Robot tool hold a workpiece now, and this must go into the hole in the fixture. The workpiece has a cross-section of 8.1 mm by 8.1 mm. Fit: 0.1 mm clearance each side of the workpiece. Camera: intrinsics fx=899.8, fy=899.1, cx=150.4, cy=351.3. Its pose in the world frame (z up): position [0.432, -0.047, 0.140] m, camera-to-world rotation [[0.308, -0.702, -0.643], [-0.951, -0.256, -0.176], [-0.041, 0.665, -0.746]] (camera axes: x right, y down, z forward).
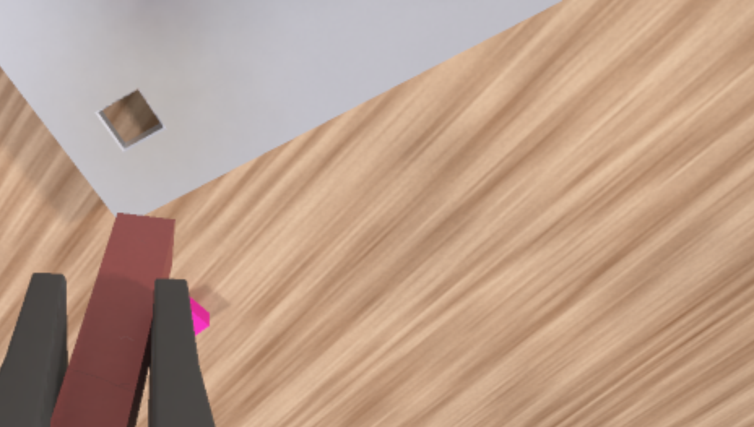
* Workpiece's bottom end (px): (145, 238)
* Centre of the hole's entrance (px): (130, 120)
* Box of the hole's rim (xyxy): [97, 90, 163, 150]
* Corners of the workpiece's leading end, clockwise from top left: (117, 211), (175, 218), (172, 265), (116, 258)
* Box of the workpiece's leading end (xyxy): [116, 211, 175, 265]
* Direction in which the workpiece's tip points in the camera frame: [0.15, -0.67, 0.72]
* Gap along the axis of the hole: 40.1 mm
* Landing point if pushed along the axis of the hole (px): (155, 108)
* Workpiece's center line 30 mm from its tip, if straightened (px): (133, 385)
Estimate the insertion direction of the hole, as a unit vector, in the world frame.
[0.00, 0.00, -1.00]
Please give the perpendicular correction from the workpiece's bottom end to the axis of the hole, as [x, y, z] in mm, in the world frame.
[-3.8, 3.4, 0.0]
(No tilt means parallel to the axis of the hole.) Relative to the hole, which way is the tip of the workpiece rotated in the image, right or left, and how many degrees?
Right, 6 degrees
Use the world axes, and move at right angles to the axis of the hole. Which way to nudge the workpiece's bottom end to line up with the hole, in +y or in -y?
+y
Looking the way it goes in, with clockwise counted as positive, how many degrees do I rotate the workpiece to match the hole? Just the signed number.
-35
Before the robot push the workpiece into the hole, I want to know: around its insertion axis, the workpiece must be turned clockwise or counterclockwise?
Counterclockwise
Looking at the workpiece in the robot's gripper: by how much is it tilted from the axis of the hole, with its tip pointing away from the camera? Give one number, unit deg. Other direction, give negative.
-2
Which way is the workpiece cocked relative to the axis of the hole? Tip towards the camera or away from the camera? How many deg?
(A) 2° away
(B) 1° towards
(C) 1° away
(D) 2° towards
D
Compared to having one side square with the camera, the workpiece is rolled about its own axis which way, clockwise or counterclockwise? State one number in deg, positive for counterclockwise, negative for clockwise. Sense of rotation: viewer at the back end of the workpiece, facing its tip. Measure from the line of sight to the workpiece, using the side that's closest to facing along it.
+10
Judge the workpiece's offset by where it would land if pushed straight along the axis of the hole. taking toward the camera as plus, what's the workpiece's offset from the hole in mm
+2.9 mm
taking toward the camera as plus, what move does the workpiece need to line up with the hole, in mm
-2.9 mm
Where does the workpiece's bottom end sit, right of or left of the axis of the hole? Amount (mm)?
Right, 4.1 mm
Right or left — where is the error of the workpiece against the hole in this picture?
Right
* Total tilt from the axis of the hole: 7°
